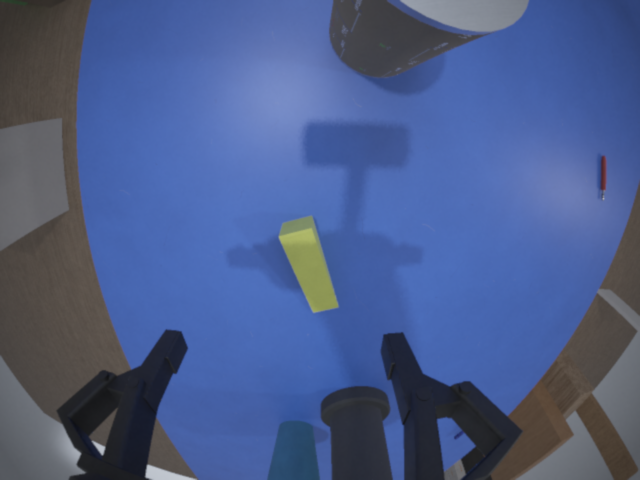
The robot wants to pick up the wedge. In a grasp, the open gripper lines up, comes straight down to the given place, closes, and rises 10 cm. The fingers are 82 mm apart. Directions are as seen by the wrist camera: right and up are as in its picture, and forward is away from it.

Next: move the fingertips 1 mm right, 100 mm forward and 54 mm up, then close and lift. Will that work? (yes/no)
yes
